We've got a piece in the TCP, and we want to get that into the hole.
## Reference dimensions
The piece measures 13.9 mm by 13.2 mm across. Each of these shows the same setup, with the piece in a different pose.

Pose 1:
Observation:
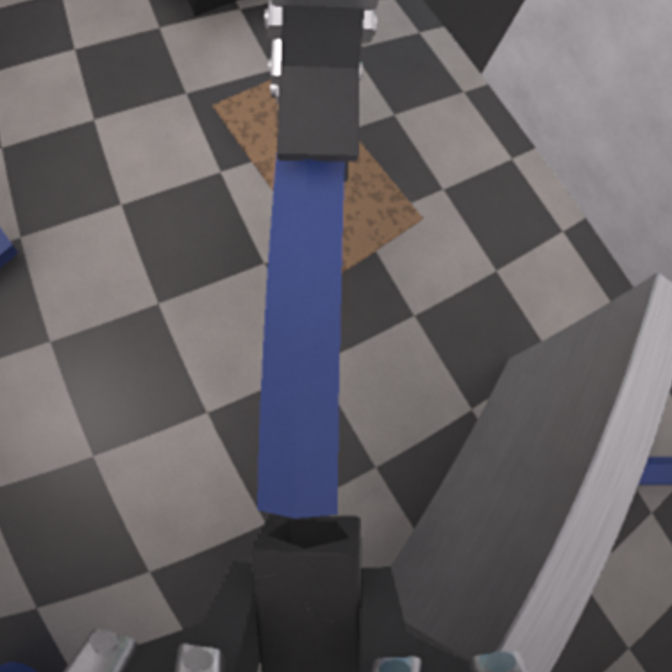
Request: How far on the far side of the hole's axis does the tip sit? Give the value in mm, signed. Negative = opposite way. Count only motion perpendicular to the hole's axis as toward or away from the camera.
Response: 0
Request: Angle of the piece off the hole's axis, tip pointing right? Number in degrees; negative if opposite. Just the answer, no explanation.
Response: -2.6
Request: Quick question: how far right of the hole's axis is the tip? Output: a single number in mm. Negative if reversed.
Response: -2
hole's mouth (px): (309, 532)
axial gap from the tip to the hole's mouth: 5 mm

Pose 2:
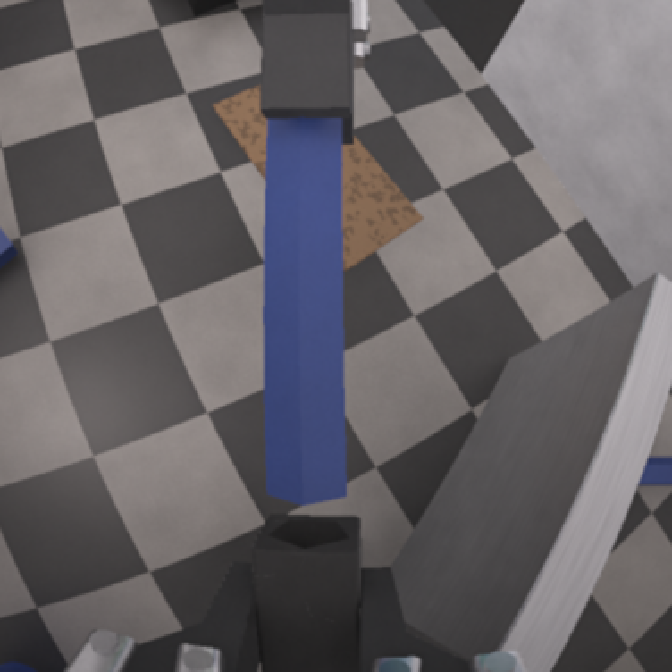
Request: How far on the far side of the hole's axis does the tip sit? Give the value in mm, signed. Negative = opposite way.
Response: 0
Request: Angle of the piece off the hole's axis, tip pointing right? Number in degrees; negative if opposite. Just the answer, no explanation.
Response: 0.0
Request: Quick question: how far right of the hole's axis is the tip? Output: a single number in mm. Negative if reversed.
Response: 0
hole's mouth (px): (309, 532)
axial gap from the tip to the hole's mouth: 8 mm

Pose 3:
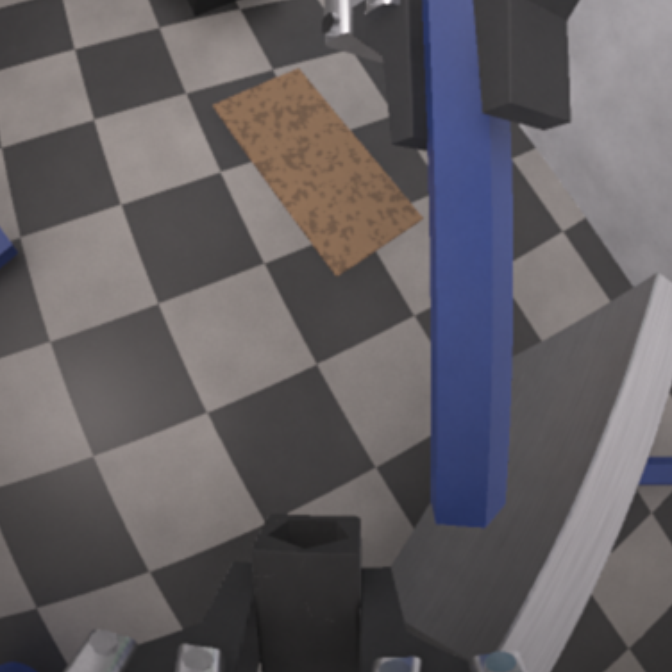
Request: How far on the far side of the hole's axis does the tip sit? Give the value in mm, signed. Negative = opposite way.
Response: +1
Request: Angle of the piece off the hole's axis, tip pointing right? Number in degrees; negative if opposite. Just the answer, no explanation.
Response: +0.2
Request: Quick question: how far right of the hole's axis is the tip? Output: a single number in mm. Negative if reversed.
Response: +28
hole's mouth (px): (309, 532)
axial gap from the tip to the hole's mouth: 4 mm
